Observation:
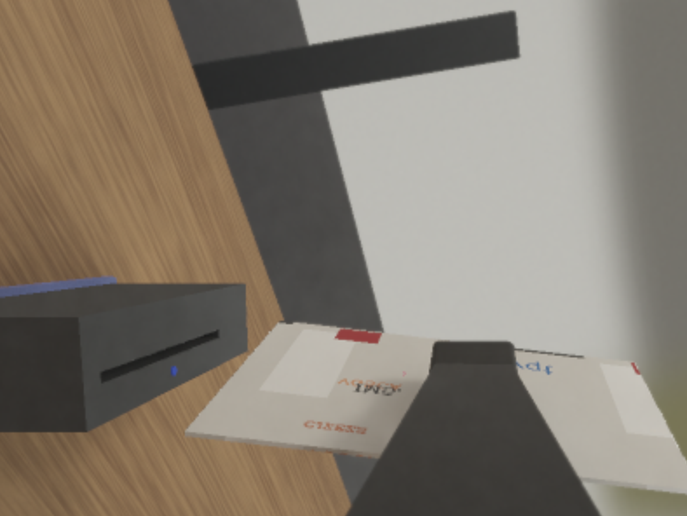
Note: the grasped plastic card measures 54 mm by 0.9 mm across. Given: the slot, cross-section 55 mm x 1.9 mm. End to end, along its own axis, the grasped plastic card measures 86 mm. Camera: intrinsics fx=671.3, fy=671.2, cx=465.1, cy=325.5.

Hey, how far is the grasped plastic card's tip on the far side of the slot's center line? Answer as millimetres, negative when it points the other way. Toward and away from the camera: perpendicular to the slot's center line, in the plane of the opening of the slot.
-7.5
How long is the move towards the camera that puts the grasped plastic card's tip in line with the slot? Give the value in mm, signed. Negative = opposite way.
-7.5
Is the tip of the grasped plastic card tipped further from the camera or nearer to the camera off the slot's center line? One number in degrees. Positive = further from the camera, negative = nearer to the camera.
-1
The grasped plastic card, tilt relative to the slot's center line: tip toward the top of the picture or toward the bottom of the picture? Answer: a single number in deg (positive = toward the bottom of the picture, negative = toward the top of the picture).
-6
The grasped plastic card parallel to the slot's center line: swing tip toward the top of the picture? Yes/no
no
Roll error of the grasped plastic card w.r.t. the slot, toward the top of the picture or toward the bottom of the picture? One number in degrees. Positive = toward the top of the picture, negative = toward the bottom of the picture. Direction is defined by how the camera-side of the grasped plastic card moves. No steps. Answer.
-13
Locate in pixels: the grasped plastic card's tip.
[240, 367]
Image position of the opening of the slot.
[171, 351]
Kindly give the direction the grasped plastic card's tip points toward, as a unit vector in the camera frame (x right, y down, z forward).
[-0.99, -0.12, -0.01]
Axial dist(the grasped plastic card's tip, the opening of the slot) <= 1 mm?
no
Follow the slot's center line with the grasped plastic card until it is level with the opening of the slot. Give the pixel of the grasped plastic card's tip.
[154, 367]
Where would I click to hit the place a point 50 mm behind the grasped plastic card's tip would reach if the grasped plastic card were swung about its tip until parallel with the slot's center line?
[487, 368]
